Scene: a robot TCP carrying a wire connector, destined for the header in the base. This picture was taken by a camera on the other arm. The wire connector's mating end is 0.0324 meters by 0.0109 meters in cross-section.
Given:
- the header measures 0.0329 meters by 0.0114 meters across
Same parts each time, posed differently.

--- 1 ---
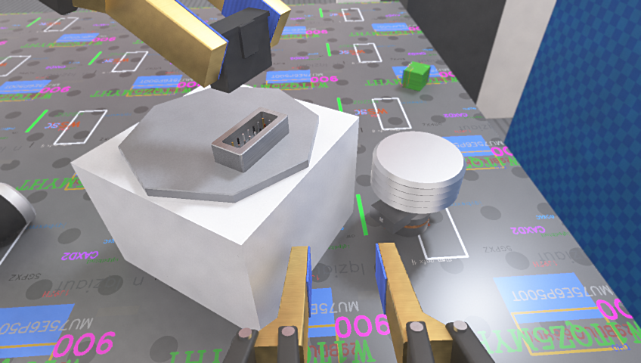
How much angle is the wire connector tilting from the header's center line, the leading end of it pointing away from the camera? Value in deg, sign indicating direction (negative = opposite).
0
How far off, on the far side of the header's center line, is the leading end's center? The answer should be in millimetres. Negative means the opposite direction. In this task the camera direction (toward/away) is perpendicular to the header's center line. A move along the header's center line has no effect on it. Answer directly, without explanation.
0
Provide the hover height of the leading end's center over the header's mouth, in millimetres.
28 mm

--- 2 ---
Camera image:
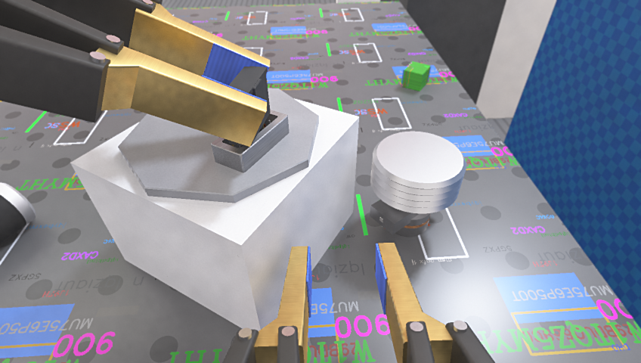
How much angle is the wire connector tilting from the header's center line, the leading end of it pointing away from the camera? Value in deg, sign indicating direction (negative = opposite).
0
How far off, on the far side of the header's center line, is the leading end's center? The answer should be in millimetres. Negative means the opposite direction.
0
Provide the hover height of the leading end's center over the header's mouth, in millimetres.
1 mm

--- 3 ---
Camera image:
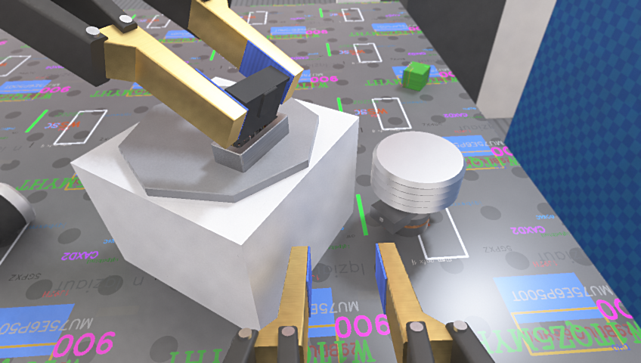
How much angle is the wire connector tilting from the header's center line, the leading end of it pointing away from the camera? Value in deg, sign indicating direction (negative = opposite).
10
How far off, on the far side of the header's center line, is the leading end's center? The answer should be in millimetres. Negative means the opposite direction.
-4
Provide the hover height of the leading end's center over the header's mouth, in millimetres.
5 mm

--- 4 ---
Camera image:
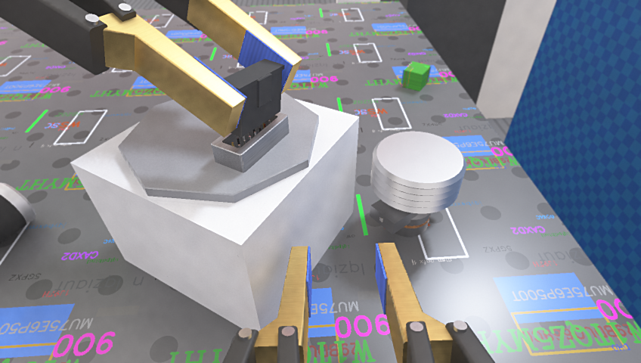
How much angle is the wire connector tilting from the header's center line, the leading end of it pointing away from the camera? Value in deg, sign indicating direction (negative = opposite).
-1
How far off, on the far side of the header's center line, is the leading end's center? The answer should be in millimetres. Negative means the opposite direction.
-2
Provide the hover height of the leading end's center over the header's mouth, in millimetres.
6 mm

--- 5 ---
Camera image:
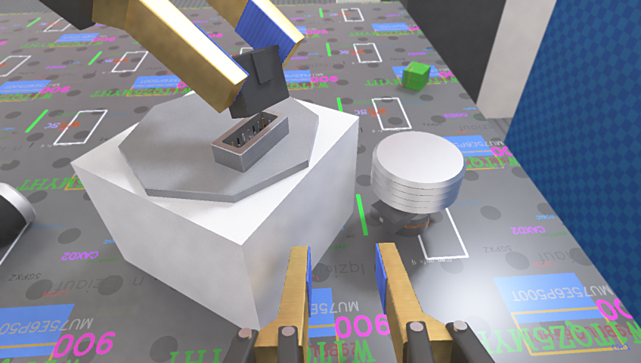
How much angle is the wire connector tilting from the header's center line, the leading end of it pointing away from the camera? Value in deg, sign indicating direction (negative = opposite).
-19
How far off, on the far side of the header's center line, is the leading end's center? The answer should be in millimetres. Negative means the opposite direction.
-7
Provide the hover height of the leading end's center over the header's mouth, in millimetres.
15 mm

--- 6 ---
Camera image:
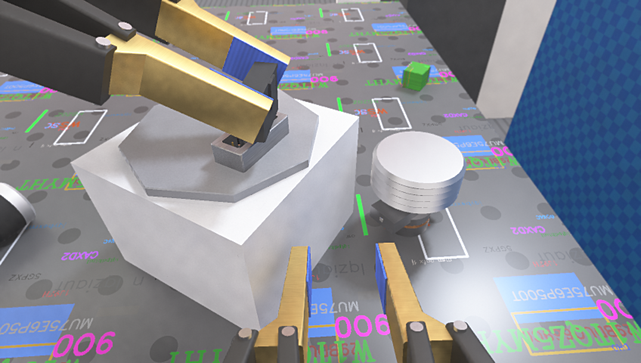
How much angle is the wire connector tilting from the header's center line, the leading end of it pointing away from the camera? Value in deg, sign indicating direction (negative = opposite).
0
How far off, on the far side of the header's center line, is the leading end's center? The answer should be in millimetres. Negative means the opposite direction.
-2
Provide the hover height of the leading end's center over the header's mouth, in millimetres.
3 mm

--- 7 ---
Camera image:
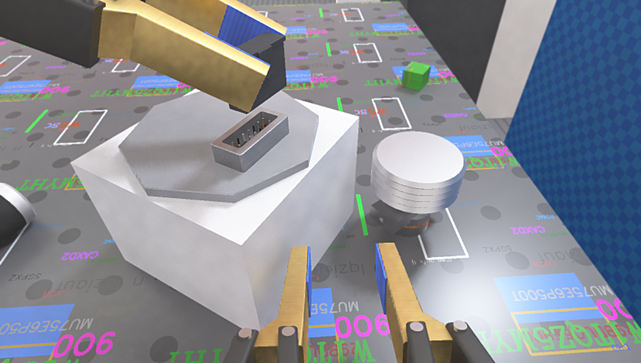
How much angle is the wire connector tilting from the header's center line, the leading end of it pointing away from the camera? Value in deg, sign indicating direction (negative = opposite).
0
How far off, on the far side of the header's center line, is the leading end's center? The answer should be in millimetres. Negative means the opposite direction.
1
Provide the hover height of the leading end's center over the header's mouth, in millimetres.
16 mm

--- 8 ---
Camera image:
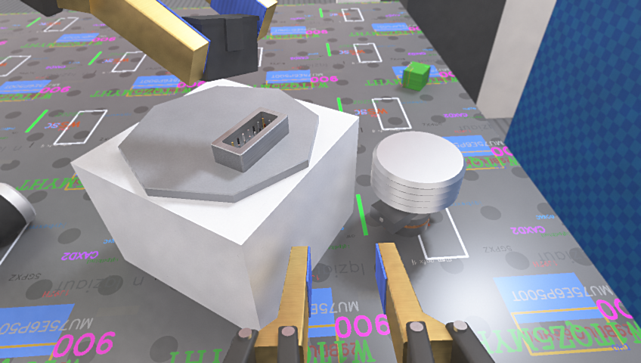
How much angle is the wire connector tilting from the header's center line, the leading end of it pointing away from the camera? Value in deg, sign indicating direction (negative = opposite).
-12
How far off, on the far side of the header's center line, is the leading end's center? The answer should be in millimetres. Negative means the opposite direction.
4
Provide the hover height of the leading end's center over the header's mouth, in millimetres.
28 mm
